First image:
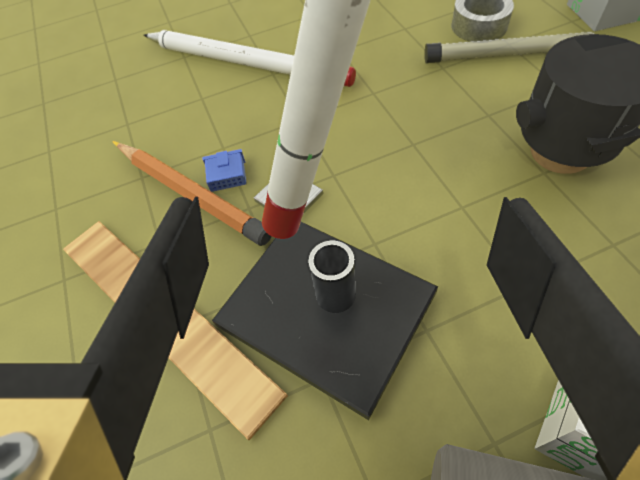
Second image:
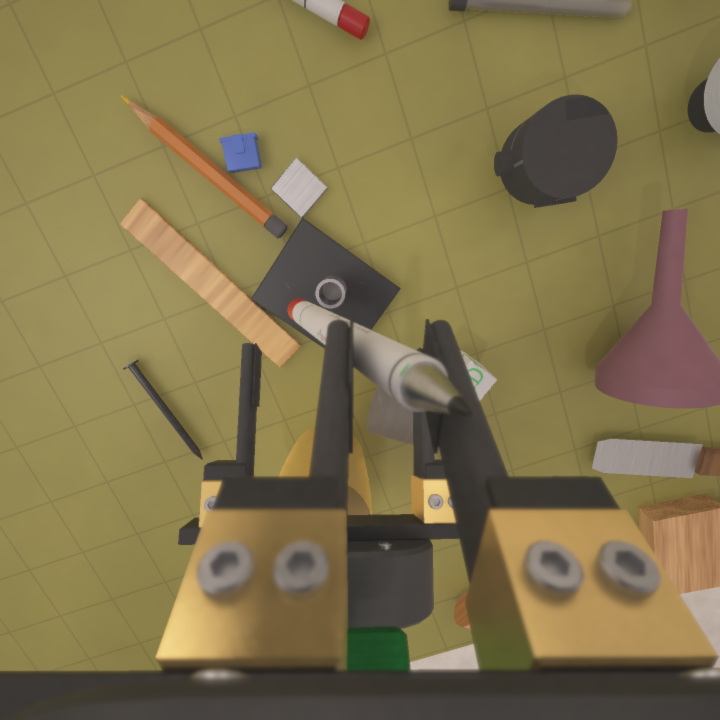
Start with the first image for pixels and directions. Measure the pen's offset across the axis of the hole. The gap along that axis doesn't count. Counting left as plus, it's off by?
13.3 mm
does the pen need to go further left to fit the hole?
no
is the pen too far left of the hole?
yes
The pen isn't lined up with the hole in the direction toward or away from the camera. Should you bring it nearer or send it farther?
Farther
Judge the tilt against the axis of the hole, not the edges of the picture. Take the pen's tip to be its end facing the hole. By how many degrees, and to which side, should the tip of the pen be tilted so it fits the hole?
17.9° to the right
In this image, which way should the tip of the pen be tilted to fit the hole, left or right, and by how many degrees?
Right, 17.9 degrees
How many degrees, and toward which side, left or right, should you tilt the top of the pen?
17.9 degrees, left
